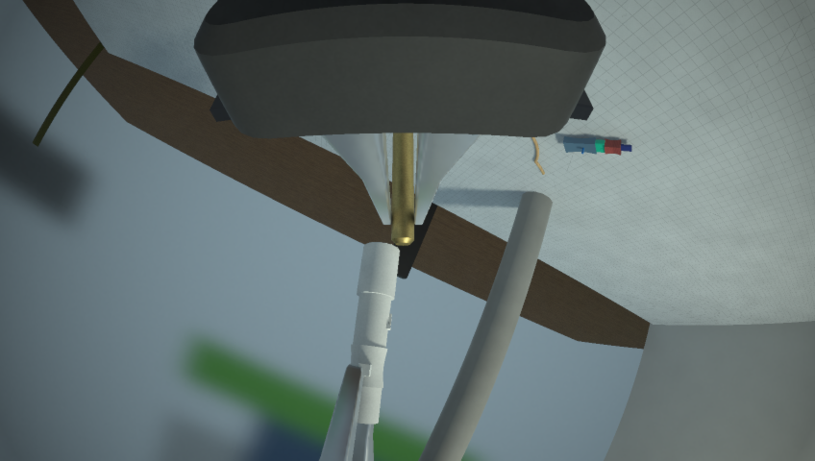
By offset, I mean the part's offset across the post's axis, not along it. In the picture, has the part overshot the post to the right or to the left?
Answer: It has overshot to the left.
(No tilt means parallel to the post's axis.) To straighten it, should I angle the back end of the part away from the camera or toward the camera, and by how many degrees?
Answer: Away from the camera, 10 degrees
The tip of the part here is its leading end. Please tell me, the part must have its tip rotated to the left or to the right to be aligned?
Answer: To the left.
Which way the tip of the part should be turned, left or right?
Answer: It should be turned to the left.
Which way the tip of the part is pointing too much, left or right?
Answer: It points too much to the right.
